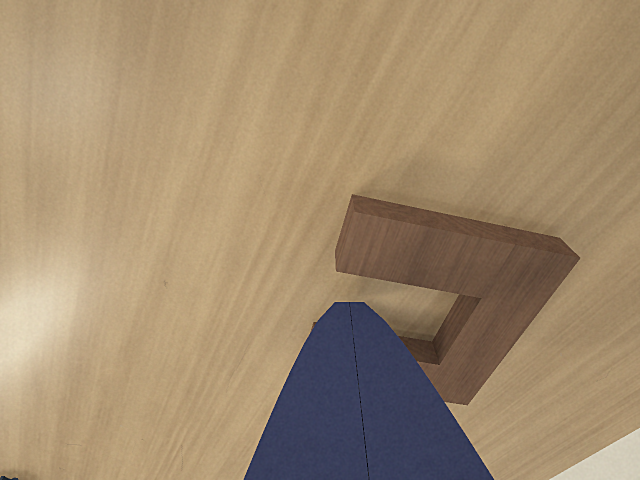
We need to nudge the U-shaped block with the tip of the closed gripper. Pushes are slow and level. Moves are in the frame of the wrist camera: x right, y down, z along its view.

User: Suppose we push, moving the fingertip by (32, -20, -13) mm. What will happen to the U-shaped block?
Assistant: It slides, and turns clockwise by about 20° (seen from above).

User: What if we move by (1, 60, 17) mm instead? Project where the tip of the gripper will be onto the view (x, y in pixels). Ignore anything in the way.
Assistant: (346, 442)
